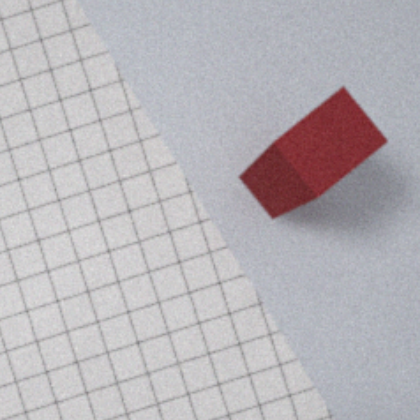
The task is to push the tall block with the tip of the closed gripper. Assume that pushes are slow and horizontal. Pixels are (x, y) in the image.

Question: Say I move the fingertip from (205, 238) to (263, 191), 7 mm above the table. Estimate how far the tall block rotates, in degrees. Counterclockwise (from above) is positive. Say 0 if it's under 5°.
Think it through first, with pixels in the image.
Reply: In the image, it goes mostly right.
The center of mass is at (303, 161). Projected to the push's height, it's at (286, 173).
The push's line passes through the center of mass.
Pushing right, through the center of mass, slides it with almost no turn.
Answer: 0
